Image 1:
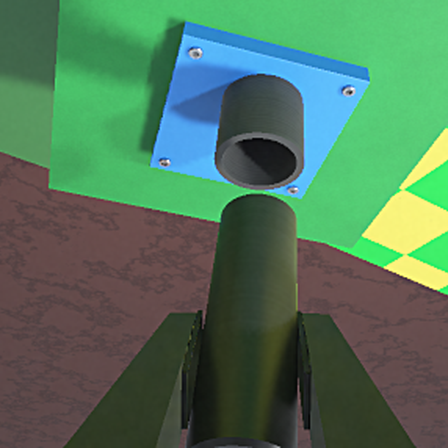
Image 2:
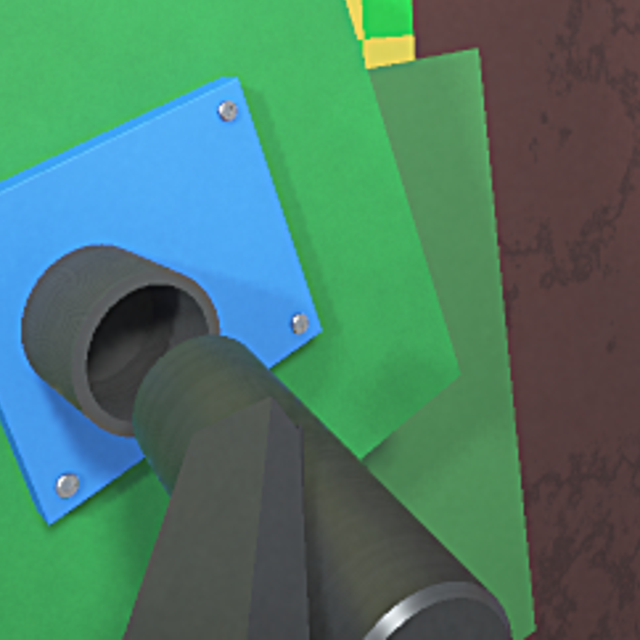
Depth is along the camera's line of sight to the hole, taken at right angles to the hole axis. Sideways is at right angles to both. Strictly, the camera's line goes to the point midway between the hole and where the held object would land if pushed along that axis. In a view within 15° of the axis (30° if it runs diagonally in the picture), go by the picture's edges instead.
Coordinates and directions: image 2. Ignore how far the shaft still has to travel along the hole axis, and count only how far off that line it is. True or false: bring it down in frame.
False
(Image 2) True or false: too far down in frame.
True
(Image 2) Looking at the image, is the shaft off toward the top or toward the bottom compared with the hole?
It's off toward the bottom of the image.
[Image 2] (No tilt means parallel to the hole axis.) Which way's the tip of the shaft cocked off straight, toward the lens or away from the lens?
Away
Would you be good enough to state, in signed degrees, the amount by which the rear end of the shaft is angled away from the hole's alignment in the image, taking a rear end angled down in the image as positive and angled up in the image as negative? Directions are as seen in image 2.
+10°
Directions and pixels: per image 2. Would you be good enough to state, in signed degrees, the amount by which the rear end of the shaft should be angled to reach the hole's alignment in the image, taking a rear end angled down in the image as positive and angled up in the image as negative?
-10°
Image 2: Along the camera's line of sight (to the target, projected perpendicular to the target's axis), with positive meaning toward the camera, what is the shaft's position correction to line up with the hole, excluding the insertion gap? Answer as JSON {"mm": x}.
{"mm": -1.5}
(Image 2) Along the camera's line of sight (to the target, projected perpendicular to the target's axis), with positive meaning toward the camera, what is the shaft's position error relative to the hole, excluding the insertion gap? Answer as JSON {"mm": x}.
{"mm": 1.5}
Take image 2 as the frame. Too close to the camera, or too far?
Too close.
